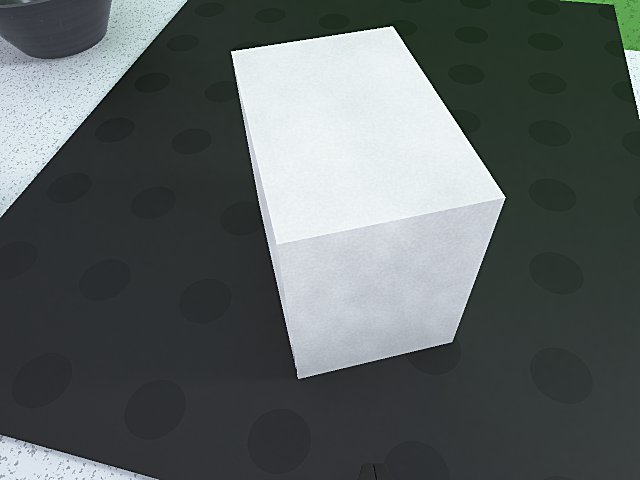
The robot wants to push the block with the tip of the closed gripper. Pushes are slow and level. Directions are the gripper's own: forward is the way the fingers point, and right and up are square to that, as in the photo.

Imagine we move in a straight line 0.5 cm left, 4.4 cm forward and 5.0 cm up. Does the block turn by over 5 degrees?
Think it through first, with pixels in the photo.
The push goes from (373, 471) to (348, 280).
In the photo, it goes mostly up.
The center of mass is at (345, 202). Projected to the push's height, it's at (345, 245).
The push's line passes through the center of mass.
Pushing up, through the center of mass, slides it with almost no turn.
Answer: No
